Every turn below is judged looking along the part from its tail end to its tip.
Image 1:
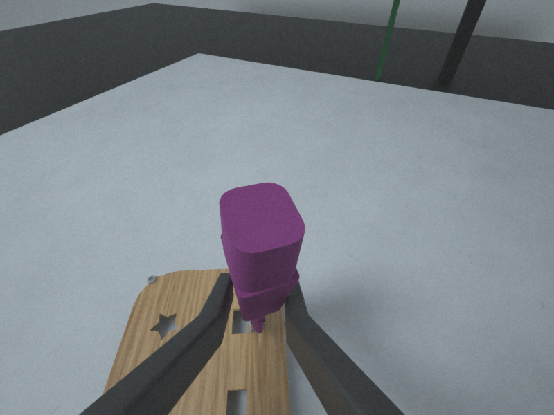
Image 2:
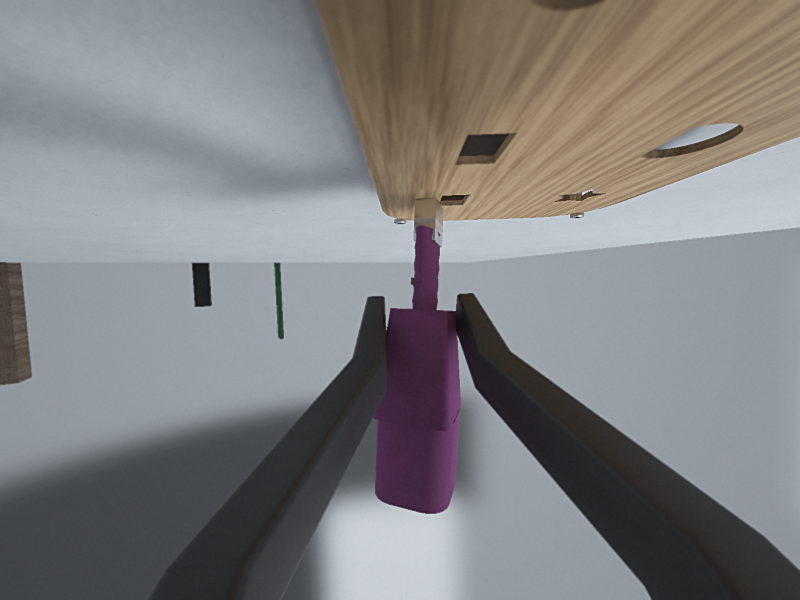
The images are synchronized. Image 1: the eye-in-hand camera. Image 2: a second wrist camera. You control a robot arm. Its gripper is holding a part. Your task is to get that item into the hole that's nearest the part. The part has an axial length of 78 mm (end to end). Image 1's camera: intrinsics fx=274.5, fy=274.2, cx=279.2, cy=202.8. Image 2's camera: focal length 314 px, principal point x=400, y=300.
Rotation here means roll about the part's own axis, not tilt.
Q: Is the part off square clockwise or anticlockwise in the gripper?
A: Anticlockwise

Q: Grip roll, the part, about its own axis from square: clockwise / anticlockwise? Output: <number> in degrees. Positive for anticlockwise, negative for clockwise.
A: 20
